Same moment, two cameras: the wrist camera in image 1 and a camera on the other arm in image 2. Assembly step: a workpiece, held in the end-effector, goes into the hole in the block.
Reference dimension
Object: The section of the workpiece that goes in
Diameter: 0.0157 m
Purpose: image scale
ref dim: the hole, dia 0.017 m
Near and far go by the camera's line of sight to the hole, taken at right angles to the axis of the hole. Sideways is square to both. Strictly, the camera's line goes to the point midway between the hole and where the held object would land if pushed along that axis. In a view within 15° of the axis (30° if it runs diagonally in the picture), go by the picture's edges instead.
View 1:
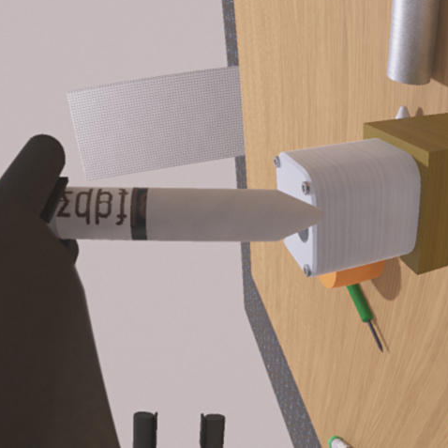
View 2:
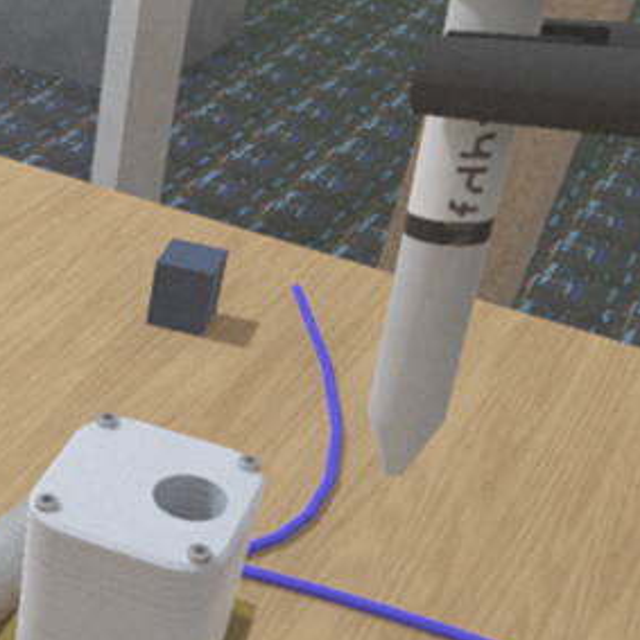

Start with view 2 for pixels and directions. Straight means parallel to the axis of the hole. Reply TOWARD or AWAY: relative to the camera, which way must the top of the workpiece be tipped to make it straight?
TOWARD
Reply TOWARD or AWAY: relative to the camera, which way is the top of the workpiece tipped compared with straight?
AWAY
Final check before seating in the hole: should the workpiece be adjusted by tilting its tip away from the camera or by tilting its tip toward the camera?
It should be adjusted by tilting its tip 9° away from the camera.
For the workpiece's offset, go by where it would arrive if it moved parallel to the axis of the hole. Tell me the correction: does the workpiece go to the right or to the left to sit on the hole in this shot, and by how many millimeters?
To the left, 40.2 millimeters
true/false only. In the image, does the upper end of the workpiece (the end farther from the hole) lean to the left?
true
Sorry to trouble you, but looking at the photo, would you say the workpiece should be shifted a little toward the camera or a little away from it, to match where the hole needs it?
toward
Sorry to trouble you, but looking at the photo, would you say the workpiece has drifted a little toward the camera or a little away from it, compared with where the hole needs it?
away
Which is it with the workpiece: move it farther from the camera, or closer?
Move it closer to the camera, 17.0 mm.
